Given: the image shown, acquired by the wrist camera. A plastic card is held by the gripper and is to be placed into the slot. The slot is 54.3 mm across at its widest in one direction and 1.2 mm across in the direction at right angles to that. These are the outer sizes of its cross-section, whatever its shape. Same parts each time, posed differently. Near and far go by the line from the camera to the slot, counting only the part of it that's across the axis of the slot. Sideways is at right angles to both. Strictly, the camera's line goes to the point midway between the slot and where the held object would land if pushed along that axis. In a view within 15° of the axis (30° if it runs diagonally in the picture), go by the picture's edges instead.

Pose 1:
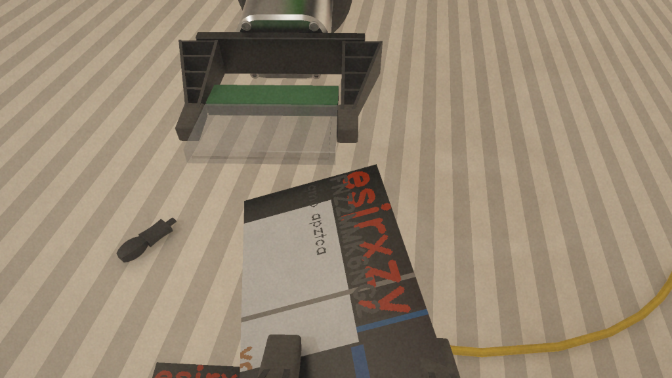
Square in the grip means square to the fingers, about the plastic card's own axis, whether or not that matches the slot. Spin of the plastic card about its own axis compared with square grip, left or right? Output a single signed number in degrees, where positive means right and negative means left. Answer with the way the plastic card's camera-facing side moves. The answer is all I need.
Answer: -13
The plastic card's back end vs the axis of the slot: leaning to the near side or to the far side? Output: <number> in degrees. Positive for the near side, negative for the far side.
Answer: 3
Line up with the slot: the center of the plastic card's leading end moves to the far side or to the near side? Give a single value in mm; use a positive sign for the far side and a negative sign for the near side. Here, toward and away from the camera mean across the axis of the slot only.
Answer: -2.5
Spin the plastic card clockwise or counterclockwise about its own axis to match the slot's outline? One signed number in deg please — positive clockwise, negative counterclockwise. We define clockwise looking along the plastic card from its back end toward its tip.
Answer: 13
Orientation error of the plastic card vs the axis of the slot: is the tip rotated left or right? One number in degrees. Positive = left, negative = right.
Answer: 9
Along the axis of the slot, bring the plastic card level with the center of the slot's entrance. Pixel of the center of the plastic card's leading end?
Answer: [311, 172]
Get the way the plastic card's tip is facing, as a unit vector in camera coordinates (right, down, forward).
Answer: [-0.14, -0.65, 0.75]
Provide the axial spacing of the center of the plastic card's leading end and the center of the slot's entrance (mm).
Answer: 6.7

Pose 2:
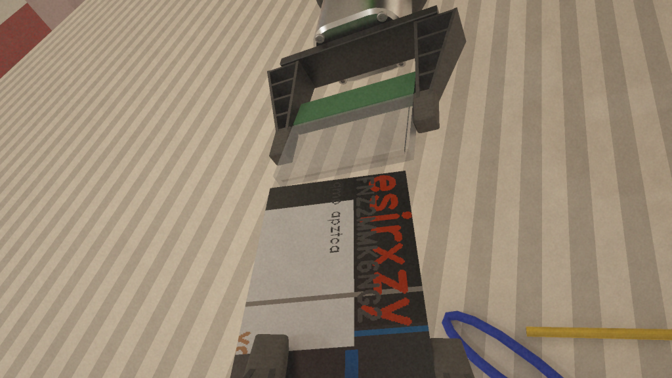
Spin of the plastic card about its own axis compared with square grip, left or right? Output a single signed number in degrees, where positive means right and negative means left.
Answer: -11
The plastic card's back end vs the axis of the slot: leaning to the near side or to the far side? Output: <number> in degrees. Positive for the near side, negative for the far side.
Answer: 6
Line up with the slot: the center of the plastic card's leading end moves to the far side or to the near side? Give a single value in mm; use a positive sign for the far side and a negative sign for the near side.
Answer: 0.0
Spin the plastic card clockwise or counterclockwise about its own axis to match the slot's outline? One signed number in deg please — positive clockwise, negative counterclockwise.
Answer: -13
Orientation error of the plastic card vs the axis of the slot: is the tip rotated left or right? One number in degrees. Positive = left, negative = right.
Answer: 8
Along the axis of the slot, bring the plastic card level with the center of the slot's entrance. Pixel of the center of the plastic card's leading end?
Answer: [339, 169]
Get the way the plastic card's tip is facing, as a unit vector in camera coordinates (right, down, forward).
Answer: [0.03, -0.66, 0.75]
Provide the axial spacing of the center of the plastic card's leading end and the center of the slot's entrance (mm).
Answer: 6.2

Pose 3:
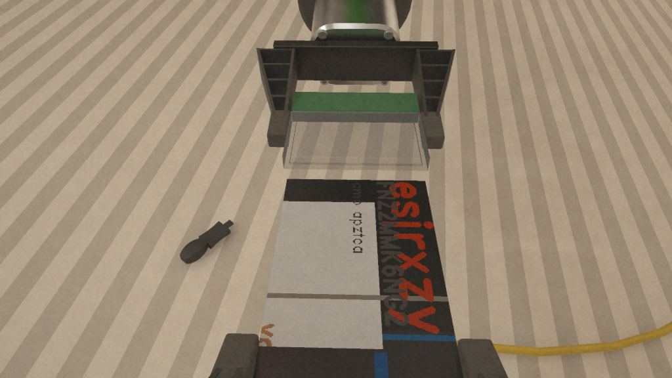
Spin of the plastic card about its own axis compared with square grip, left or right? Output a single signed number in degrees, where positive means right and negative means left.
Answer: 0
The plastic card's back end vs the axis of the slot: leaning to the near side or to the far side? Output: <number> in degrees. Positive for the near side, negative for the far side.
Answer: 0
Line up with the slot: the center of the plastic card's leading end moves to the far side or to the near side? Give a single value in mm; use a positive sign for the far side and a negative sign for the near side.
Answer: 0.0
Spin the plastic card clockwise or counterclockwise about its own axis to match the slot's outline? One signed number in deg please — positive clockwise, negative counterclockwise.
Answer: 0
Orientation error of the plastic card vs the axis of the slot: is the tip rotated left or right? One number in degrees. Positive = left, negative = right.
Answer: 0
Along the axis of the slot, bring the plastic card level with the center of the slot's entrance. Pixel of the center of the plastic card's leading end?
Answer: [355, 164]
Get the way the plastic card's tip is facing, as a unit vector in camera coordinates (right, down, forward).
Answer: [0.03, -0.66, 0.75]
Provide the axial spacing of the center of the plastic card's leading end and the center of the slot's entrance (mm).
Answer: 10.2

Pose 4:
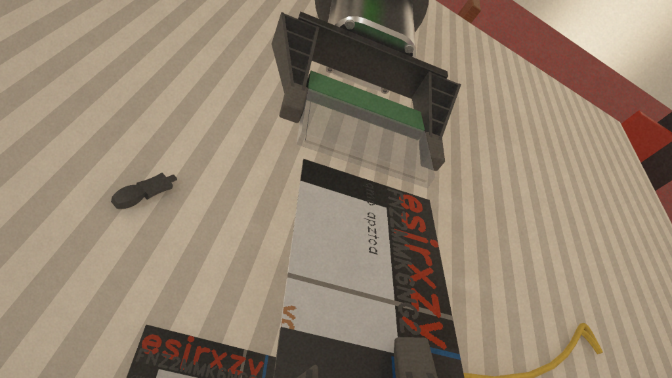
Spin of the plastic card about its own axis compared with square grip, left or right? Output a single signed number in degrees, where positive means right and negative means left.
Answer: 22
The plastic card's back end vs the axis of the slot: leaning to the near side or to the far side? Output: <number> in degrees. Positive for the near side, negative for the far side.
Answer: 0
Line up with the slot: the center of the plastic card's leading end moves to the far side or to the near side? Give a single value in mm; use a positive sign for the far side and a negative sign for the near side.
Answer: -0.1
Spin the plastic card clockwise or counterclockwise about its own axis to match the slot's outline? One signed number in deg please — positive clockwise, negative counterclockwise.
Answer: 0
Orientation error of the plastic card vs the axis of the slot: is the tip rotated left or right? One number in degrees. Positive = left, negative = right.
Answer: 0
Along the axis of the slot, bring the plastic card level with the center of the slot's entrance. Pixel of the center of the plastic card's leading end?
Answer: [367, 162]
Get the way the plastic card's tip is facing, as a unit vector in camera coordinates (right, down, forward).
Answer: [0.03, -0.66, 0.75]
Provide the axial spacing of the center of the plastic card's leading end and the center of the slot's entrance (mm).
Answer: 11.7

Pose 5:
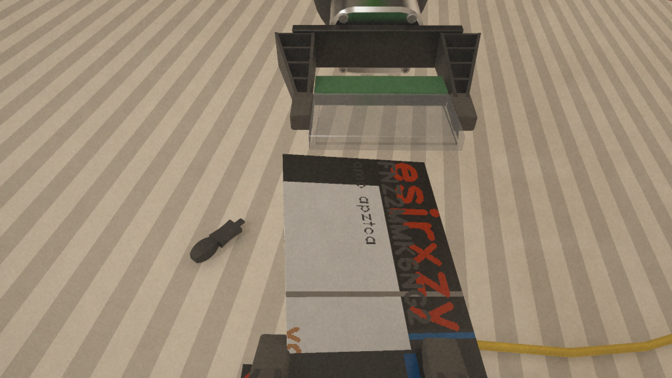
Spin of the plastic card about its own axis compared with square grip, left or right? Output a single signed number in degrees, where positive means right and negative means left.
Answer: 11
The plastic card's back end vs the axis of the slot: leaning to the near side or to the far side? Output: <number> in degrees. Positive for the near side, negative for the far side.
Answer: -13
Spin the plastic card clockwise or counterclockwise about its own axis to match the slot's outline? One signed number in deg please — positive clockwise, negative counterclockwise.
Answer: -10
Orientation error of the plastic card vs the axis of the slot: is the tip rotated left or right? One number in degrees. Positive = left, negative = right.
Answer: 5
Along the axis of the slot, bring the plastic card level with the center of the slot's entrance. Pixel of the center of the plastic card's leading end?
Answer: [355, 144]
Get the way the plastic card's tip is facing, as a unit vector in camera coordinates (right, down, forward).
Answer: [-0.09, -0.78, 0.62]
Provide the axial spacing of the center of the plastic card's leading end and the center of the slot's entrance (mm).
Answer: 9.4

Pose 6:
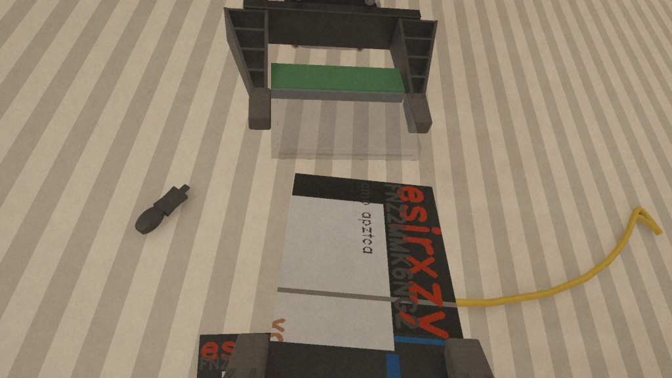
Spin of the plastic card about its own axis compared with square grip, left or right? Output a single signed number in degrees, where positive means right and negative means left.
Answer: 6
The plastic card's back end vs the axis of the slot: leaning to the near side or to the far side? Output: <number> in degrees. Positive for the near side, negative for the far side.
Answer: 11
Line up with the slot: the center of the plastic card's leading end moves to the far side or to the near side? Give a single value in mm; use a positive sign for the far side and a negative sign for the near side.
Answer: -6.0
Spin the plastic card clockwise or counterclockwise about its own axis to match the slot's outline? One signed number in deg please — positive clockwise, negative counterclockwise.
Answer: 0
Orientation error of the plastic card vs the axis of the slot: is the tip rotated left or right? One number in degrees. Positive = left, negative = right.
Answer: -5
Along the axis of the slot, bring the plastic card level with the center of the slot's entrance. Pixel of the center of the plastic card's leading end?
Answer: [360, 162]
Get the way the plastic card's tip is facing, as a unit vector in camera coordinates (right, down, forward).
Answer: [0.03, -0.66, 0.75]
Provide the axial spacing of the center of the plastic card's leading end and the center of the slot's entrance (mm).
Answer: 9.3

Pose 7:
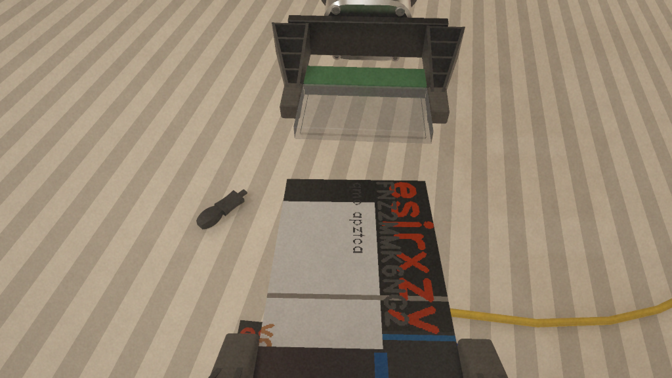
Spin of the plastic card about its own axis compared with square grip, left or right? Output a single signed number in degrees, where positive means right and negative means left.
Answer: 0
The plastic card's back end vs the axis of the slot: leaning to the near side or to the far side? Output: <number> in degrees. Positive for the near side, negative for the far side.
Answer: 3
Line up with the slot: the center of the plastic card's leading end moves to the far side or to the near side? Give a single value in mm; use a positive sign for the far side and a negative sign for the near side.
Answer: -1.6
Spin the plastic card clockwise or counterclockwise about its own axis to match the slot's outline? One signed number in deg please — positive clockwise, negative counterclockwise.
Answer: 0
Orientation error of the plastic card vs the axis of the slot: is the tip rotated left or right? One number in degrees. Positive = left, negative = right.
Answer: 2
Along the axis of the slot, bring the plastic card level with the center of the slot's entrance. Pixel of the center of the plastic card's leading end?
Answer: [358, 138]
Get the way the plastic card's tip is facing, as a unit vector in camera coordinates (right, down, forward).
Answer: [0.03, -0.66, 0.75]
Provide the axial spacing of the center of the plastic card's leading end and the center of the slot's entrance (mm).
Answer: 26.6

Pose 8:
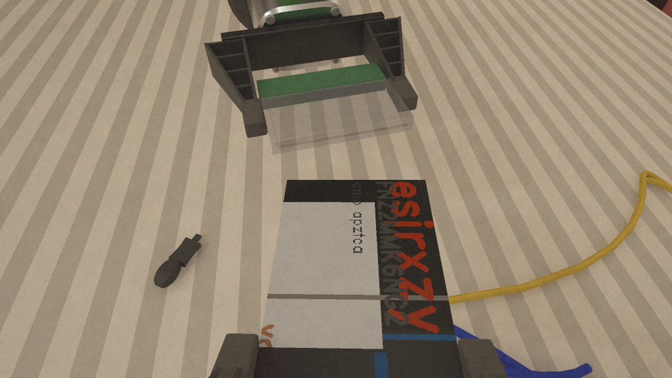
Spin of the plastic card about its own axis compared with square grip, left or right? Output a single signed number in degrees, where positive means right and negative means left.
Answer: -1
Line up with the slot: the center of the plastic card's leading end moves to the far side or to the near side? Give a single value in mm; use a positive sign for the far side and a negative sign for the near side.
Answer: -8.7
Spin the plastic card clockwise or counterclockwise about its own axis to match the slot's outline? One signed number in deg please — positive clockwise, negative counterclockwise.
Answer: -1
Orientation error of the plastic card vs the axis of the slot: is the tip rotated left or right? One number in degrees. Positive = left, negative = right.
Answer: -15
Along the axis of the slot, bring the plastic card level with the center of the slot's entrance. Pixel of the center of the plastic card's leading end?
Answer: [344, 154]
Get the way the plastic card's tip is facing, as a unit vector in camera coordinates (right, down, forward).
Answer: [0.03, -0.66, 0.75]
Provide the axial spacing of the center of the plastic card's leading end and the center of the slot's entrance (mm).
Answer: 17.7
